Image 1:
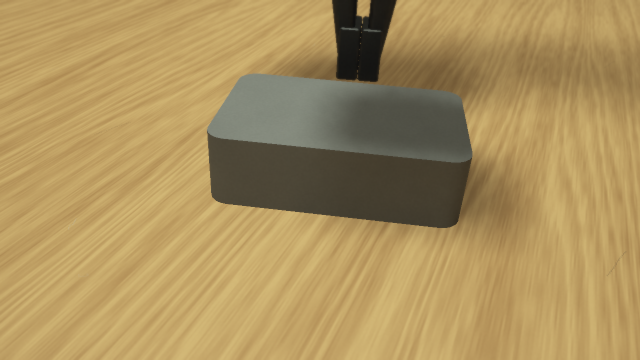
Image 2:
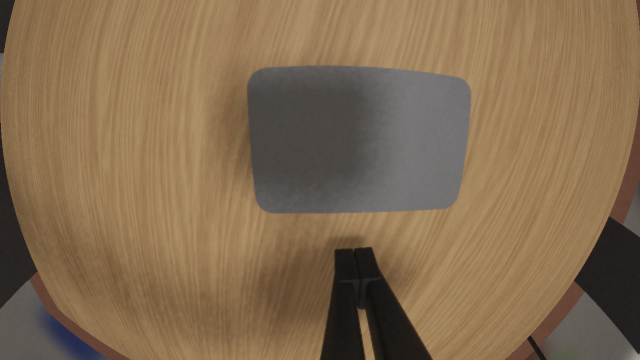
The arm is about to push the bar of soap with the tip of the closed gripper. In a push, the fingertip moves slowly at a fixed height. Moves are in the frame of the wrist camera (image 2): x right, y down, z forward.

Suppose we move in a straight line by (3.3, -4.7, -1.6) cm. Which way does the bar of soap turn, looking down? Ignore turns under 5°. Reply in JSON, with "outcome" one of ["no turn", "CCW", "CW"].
{"outcome": "CCW"}

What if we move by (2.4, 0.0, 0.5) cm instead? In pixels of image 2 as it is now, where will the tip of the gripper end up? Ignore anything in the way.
(397, 257)
